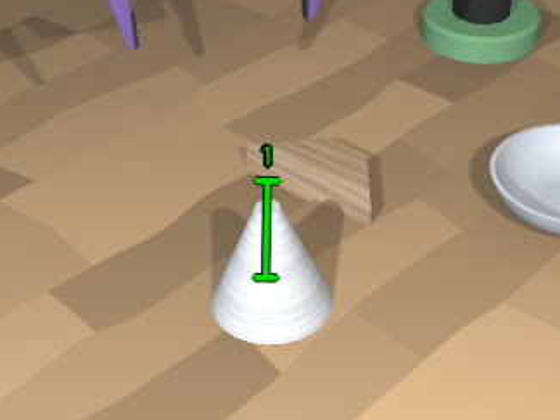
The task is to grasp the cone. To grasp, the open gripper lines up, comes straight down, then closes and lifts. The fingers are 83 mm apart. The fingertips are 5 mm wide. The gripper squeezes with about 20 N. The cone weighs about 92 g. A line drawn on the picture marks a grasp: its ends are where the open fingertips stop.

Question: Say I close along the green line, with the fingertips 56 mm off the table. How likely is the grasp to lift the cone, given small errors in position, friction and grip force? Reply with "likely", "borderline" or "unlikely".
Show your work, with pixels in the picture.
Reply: Open fingertips: (267, 180) and (265, 277)
Way in: clear.
The fingers overlap it by 11 mm from their tips.
Width at the pads: 21 mm
Once gripped, the pads press on it about 20° from head-on.
Weight: about 92 g
Center of mass: (270, 274), 1 mm horizontally from the middle of where it's gripped
The pads can hold that.
Answer: likely
